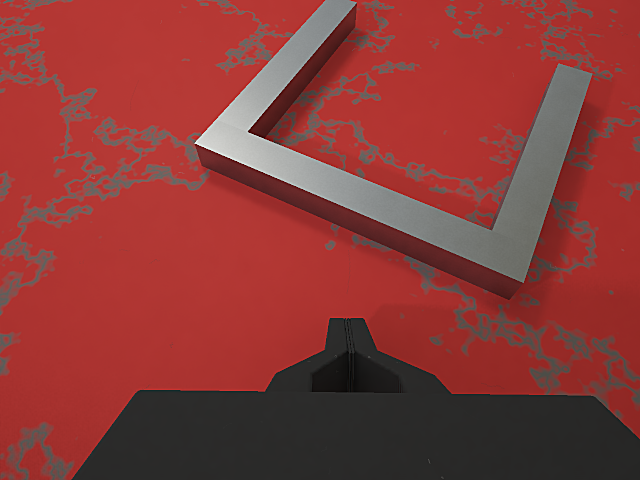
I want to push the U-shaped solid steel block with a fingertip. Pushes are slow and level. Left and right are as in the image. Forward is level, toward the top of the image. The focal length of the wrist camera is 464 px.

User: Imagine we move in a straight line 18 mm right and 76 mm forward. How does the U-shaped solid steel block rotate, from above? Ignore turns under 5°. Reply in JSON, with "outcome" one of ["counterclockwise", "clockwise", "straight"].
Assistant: {"outcome": "straight"}
